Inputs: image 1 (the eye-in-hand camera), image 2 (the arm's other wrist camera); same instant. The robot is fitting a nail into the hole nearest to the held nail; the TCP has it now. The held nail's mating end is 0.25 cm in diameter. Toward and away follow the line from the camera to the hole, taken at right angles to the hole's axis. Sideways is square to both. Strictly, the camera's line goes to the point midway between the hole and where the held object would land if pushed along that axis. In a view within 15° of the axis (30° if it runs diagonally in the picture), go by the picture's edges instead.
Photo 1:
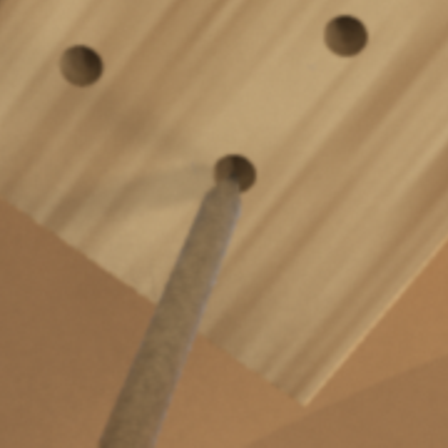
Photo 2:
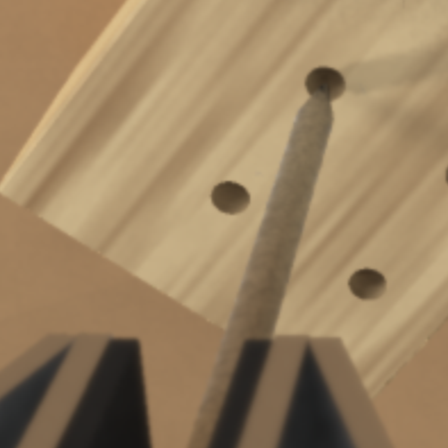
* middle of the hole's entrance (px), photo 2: [325, 84]
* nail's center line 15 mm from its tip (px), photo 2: [280, 232]
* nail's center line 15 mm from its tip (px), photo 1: [180, 309]
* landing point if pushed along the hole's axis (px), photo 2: [325, 84]
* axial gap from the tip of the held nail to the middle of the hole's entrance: 0.2 mm
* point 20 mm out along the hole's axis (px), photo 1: [162, 363]
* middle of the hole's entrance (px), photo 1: [234, 174]
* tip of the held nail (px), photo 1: [233, 175]
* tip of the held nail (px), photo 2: [325, 85]
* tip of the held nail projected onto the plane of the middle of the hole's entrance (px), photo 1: [234, 174]
